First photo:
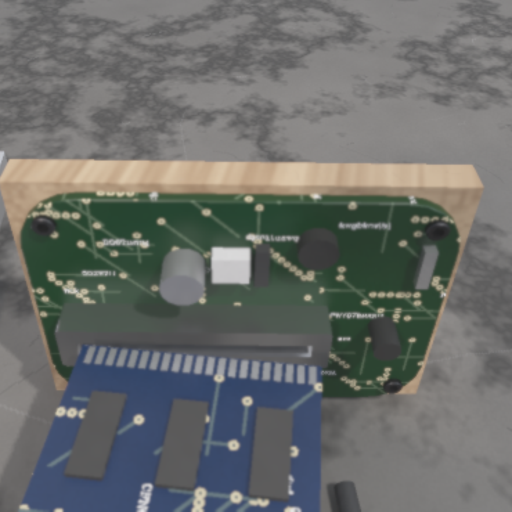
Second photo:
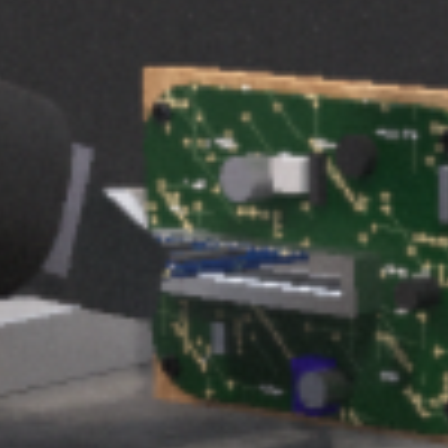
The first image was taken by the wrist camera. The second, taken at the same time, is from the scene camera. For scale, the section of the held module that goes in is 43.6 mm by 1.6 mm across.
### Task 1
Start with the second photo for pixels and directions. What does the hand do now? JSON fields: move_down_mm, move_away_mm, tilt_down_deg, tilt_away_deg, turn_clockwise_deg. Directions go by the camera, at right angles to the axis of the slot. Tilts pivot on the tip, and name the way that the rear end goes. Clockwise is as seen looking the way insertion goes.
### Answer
{"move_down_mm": 5.1, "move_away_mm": 2.6, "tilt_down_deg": 2, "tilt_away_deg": -6, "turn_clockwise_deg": 1}

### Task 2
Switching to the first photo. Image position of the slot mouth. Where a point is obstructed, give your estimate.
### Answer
(194, 350)

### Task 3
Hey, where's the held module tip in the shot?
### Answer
(200, 357)

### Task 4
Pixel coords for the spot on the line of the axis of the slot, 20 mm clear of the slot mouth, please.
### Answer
(187, 449)

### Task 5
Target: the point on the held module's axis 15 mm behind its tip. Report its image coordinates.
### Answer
(185, 434)

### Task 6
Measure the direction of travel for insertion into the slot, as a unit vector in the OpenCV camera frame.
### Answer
[0.00, -0.61, 0.79]

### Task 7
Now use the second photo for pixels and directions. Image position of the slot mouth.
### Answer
(245, 273)

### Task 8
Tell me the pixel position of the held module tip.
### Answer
(228, 247)

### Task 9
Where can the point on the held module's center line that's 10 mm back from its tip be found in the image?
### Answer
(183, 252)

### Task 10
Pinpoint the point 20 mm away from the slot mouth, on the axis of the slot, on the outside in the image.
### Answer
(165, 286)

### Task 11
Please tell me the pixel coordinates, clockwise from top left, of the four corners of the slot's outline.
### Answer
(156, 255), (337, 278), (337, 292), (156, 268)

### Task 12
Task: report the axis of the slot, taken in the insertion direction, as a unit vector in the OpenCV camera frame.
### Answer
[0.58, -0.21, 0.79]

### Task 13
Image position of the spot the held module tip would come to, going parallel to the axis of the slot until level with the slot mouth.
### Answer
(250, 243)

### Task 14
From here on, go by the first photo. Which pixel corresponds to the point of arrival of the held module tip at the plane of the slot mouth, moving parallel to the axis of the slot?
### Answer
(201, 332)
